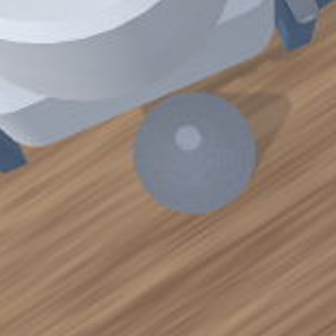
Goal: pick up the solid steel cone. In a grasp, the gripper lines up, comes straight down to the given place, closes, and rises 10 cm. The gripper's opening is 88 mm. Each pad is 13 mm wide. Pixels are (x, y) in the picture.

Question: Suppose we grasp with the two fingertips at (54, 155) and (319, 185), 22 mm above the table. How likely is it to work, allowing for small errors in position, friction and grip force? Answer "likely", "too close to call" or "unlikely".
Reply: too close to call
